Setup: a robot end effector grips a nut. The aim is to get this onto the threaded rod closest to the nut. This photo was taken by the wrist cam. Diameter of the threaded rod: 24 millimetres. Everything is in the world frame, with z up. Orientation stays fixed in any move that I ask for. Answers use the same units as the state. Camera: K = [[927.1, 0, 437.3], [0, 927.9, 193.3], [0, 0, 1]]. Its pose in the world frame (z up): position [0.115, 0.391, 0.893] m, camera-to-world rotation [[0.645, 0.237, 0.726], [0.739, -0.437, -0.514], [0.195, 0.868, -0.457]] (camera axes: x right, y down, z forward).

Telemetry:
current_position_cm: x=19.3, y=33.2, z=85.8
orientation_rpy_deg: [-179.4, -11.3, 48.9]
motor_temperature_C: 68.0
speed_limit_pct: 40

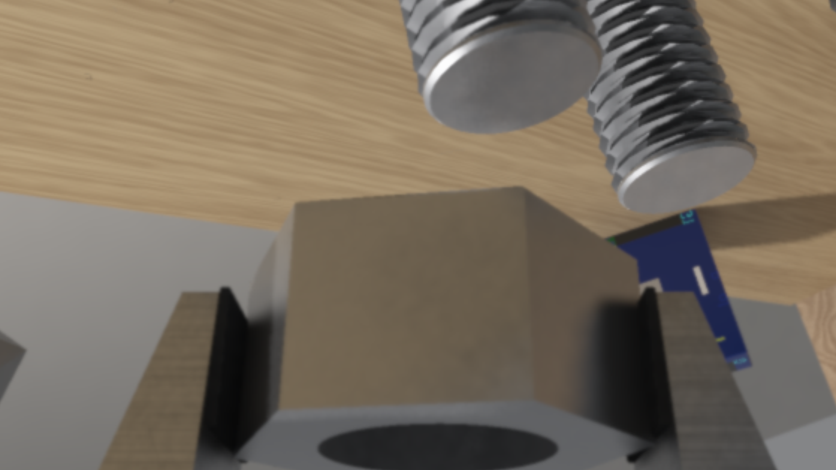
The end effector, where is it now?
x=19.3, y=33.2, z=85.8
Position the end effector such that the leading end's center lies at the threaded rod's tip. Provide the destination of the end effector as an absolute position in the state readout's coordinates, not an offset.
x=20.2, y=34.3, z=83.6
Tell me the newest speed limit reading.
40%
